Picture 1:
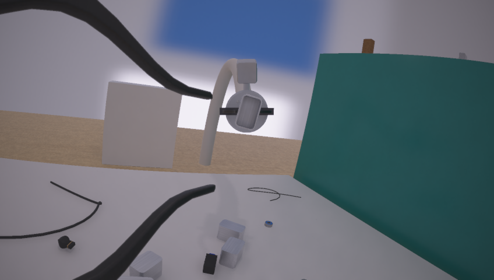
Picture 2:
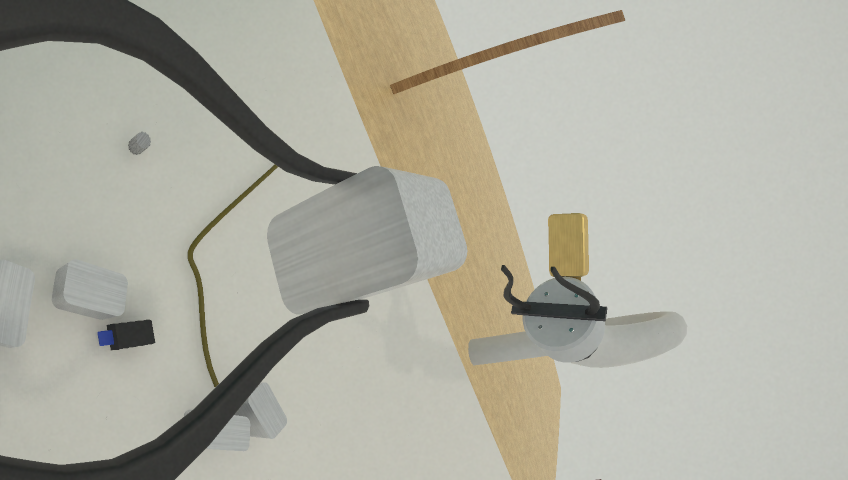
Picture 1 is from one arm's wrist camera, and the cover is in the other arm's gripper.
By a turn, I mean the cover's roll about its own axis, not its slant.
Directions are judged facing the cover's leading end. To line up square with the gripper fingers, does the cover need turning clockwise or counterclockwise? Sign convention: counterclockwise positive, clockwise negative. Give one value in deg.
16
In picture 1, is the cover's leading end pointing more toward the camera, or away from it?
Toward
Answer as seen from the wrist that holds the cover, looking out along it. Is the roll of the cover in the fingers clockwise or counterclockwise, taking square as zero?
Counterclockwise
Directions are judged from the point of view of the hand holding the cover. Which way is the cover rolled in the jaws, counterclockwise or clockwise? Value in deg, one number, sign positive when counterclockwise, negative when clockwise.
16
